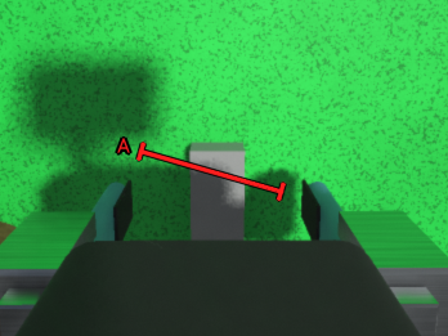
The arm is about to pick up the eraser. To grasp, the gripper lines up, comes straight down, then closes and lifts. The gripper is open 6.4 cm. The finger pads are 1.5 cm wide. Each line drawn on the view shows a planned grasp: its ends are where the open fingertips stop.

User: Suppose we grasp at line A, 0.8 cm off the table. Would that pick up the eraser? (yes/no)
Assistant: yes
